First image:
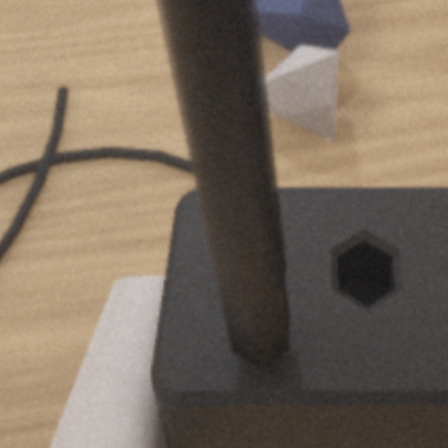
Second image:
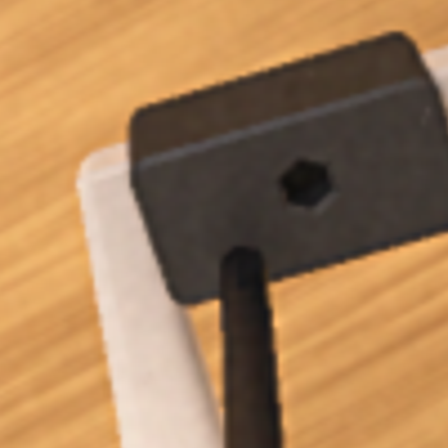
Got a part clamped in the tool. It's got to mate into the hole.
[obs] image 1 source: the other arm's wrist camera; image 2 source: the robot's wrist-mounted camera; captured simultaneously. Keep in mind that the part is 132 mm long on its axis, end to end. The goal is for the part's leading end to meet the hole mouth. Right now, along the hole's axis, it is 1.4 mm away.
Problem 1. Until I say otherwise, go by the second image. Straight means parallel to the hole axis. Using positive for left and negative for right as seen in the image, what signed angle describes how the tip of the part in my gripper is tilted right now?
-3°

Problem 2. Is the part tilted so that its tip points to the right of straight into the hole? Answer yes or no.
yes

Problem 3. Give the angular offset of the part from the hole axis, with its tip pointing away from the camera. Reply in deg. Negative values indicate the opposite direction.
-1

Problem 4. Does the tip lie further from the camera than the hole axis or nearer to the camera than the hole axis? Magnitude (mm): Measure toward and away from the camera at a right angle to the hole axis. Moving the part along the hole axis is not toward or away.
7 mm further

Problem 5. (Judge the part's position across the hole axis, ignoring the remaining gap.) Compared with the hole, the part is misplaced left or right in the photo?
Left

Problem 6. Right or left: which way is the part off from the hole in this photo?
It's off to the left.
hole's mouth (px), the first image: [366, 268]
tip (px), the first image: [261, 334]
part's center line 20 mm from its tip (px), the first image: [238, 189]
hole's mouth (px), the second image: [307, 187]
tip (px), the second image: [243, 265]
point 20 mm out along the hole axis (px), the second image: [329, 273]
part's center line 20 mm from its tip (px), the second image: [249, 362]
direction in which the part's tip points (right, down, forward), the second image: [0.00, -0.41, 0.91]
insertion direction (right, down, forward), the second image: [-0.05, -0.39, 0.92]
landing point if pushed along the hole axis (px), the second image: [242, 259]
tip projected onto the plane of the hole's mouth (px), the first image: [262, 342]
